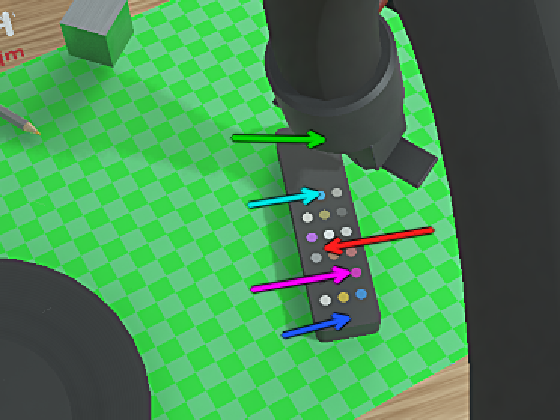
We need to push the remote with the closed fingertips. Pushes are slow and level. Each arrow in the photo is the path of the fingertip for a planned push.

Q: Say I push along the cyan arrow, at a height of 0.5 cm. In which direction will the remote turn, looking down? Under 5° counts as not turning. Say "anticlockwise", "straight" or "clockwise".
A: clockwise
